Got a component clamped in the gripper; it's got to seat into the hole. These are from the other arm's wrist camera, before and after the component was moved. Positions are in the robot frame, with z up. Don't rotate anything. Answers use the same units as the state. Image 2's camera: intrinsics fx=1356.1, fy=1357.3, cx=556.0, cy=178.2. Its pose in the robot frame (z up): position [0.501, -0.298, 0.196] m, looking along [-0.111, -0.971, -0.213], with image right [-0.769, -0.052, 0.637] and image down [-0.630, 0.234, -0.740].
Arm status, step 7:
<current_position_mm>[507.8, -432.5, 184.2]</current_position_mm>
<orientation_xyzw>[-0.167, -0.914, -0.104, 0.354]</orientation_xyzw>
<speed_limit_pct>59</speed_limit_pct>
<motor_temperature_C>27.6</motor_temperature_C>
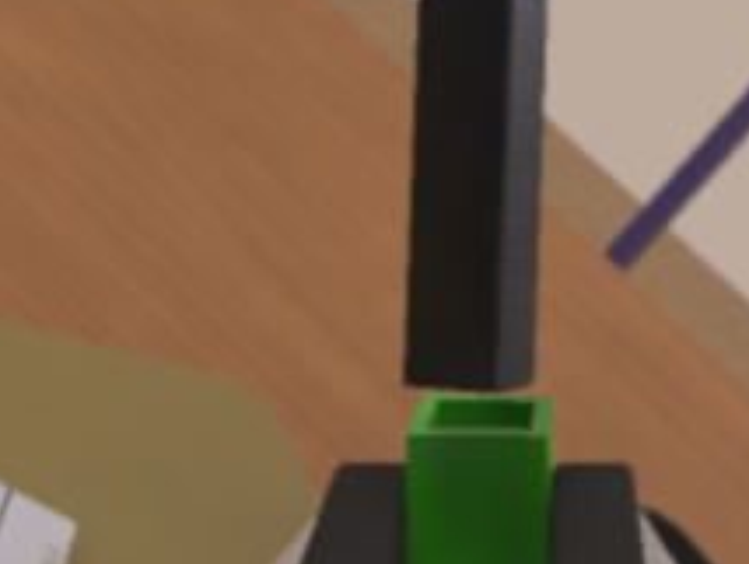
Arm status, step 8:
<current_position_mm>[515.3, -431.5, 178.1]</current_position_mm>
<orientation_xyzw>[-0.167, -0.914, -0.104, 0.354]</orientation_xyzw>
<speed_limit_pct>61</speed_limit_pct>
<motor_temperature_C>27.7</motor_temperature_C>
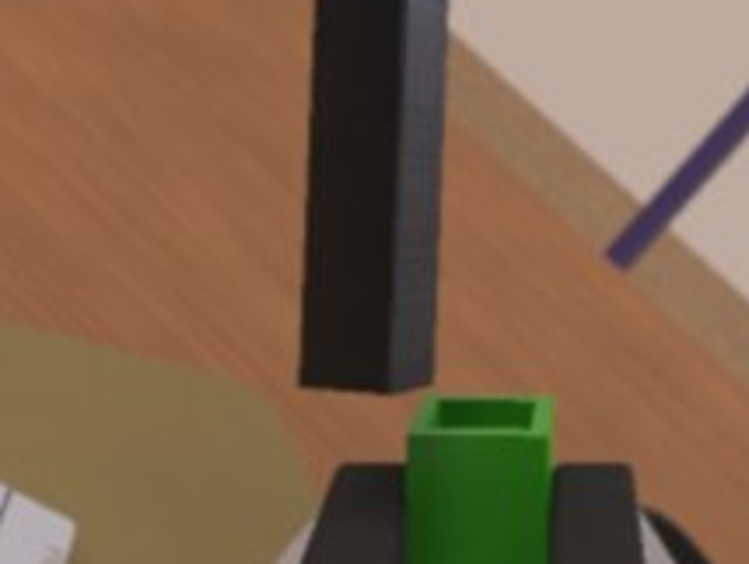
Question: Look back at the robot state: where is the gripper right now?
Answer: [515.3, -431.5, 178.1]
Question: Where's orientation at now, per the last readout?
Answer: [-0.167, -0.914, -0.104, 0.354]
